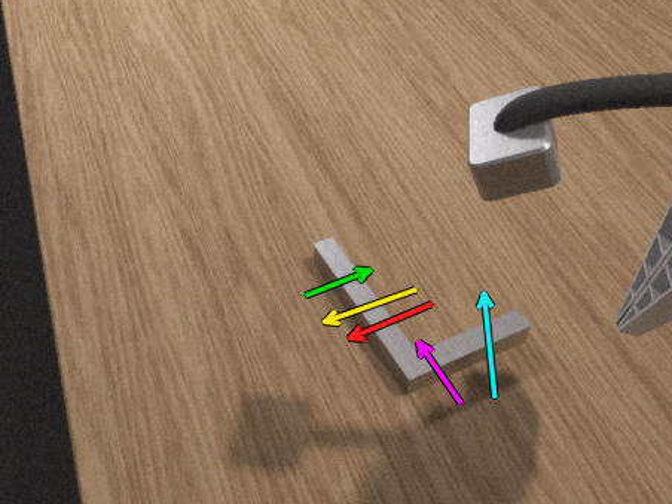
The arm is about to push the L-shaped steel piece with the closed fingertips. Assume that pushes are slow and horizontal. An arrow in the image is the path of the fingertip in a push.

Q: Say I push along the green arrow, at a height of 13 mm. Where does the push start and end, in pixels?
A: From [306, 295] to [369, 270]

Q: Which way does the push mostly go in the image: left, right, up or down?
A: right

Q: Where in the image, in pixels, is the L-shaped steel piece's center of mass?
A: [405, 323]

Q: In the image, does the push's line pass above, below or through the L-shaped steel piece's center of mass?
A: Above it

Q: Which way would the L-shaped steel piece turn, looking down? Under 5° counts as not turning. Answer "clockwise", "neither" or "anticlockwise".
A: clockwise
